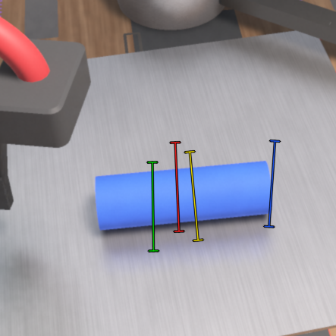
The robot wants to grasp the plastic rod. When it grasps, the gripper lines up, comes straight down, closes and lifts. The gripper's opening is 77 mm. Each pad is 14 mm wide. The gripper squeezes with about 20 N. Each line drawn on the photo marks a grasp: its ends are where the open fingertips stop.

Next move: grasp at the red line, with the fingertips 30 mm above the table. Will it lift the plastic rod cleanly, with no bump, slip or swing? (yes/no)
no
